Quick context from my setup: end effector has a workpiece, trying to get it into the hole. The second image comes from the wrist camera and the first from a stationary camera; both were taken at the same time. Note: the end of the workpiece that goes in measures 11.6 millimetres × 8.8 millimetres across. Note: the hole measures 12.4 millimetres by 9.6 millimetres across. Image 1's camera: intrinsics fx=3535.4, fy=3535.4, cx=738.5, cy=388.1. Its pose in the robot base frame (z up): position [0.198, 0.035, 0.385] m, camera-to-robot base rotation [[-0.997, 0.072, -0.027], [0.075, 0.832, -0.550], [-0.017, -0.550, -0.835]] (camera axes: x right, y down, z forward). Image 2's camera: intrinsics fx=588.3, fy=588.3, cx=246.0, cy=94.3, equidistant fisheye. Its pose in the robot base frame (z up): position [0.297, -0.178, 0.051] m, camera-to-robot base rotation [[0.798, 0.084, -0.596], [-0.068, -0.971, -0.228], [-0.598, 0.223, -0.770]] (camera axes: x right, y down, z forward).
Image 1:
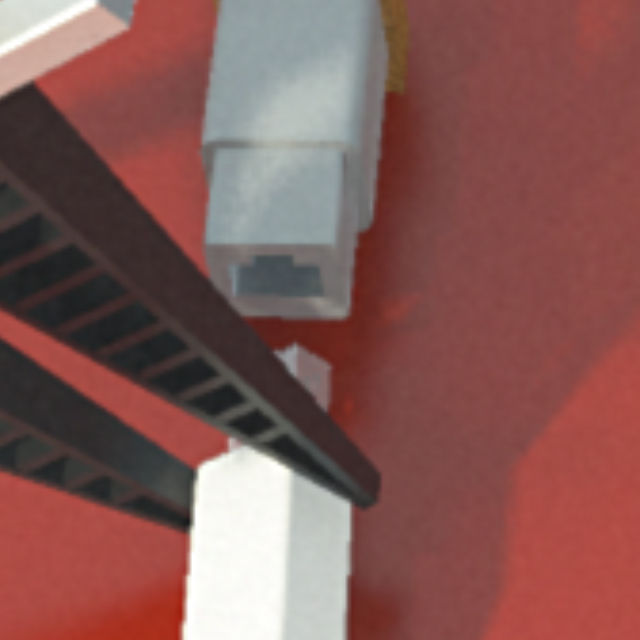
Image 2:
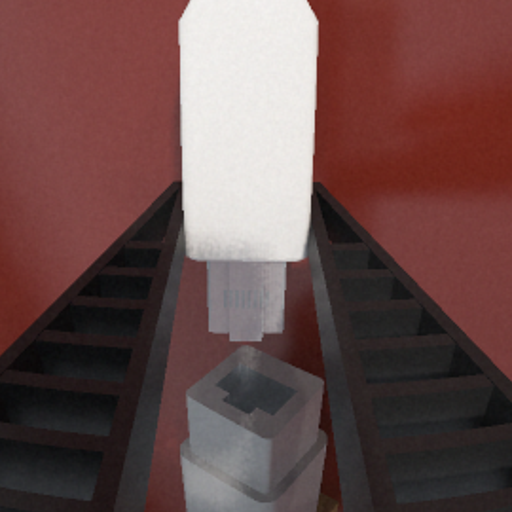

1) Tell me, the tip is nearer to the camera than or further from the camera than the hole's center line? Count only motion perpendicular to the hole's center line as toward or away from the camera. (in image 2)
further
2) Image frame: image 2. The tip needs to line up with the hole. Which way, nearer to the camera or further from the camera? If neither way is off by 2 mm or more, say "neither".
neither
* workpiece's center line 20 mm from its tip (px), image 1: (273, 497)
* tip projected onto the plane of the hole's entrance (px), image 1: (292, 279)
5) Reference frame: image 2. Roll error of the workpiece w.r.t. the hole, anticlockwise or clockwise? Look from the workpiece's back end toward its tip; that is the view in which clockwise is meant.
anticlockwise
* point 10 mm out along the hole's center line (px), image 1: (270, 341)
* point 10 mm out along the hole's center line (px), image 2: (256, 346)
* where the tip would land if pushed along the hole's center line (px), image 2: (245, 384)
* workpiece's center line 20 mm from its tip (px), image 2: (247, 211)
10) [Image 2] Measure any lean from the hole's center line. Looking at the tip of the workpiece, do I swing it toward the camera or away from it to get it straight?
Away
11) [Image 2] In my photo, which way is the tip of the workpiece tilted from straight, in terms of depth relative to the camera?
Toward the camera
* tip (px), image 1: (282, 367)
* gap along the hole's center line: 14 mm
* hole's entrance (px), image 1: (276, 280)
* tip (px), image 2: (245, 321)
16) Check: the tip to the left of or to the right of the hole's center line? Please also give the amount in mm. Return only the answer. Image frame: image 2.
2 mm left
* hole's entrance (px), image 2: (255, 388)
